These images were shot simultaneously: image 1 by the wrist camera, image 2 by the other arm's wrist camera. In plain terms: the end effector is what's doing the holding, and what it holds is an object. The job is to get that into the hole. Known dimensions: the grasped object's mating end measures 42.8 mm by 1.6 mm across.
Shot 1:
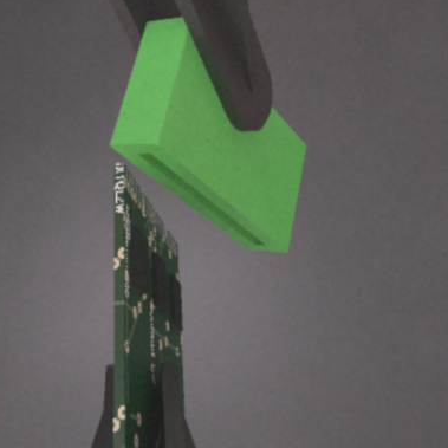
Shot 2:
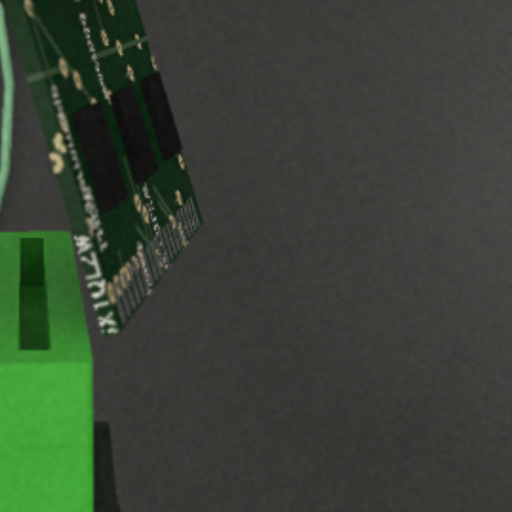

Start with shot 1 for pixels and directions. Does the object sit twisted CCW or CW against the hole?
It sits twisted 19° CW.
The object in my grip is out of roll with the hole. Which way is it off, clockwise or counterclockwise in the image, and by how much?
Clockwise, by 19°.
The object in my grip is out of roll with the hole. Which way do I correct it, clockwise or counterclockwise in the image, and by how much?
Counterclockwise, by 19°.
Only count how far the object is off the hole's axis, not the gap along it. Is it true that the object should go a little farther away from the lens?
No
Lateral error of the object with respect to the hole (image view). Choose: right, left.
Left
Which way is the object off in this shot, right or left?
It's off to the left.
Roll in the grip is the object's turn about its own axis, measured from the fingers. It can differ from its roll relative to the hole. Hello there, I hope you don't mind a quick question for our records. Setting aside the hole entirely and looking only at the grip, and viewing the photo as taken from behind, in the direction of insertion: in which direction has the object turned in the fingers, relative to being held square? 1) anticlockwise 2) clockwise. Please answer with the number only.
1
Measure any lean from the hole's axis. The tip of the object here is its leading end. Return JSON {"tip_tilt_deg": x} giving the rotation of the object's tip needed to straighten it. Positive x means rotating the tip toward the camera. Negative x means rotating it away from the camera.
{"tip_tilt_deg": 6}
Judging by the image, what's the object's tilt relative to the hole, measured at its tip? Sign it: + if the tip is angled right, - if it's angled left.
-15°
